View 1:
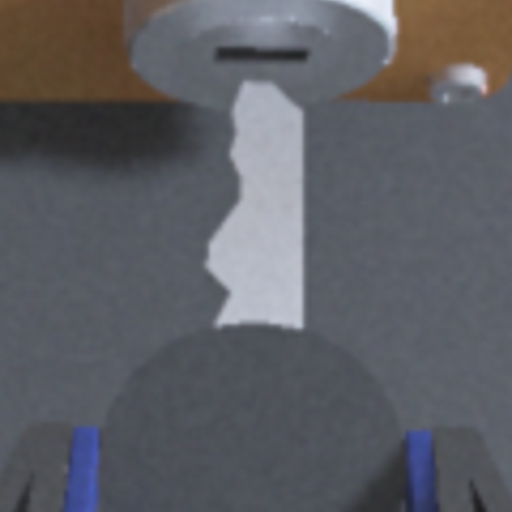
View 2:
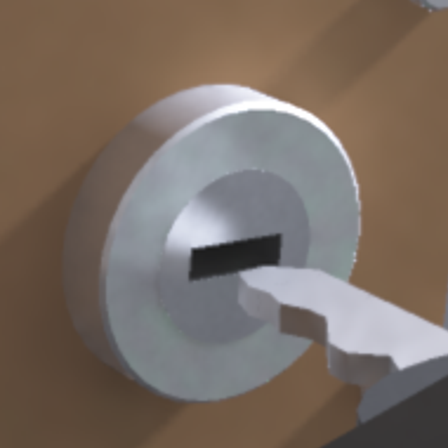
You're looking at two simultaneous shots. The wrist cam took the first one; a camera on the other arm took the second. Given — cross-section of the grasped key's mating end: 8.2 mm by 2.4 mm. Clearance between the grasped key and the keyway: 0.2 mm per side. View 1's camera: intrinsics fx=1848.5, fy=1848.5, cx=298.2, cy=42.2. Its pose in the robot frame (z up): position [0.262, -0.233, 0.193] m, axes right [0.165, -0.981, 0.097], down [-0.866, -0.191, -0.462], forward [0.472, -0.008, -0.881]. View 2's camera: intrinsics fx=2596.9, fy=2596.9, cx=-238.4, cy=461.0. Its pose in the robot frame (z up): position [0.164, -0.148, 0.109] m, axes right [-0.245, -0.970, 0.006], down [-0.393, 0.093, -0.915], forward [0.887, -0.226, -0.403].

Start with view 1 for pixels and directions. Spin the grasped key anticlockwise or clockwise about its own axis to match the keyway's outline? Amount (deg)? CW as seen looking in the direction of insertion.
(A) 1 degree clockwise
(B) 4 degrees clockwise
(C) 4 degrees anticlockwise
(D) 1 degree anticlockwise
B
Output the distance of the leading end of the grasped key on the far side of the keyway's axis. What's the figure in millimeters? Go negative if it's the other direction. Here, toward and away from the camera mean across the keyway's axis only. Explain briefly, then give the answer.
View 1: leading end at [256, 88], keyway at [261, 54]
View 2: leading end at [251, 283], keyway at [235, 257]
Let g be the gap along the axis, d the offset away from view 1's camera, and s the offset to the right in view 1
s ≈ -0.5 mm
In view 1 it looks 3.1 mm out along the axis: 0.89 g + 0.46 d = 3.1
In view 2 it looks 1.3 mm across the axis (down is positive): 0.82 d - 0.57 s = 1.3
Solving: g = 2.8 mm, d = 1.2 mm
Answer: +1.2
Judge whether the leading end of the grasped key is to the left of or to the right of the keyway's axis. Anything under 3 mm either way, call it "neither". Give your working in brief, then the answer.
Leading end at [256, 88], keyway at [261, 54]
Gap along the axis ≈ 2.9 mm
Pushed straight in, it lands at [255, 60]
Its miss has a component of 6.0 px to the left
Scale that way ≈ 10.84 px/mm
Offset = 6.0 / 10.84 = 0.6 mm
Answer: neither
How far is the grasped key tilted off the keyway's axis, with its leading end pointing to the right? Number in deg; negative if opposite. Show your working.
Leading end at [256, 88]
30 mm back along its center line: [252, 403]
If it were straight, that would be at [268, 407]
The difference has a component of 15.4 px to the left
At about 11.9 px/mm, that's 15.4 / 11.9 = 1.3 mm
Its rear end leans asin(1.3 / 30) = 2° that way, so its leading end points to the right
Answer: +2
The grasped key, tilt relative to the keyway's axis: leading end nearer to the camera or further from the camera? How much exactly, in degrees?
Further, 2 degrees
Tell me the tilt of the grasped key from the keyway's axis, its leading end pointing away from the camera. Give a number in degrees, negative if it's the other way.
+2
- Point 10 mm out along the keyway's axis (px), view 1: [265, 153]
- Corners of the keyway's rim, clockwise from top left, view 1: [215, 47], [309, 47], [306, 61], [213, 61]
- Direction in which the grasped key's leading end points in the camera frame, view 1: [0.00, -0.87, 0.50]
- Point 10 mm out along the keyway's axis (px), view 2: [314, 297]
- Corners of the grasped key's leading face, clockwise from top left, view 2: [237, 272], [265, 266], [264, 295], [237, 301]
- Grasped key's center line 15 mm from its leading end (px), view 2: [367, 342]
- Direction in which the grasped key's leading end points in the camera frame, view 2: [-0.40, -0.34, 0.85]
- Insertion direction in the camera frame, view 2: [-0.44, -0.36, 0.82]
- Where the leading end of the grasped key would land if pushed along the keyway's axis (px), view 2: [229, 272]
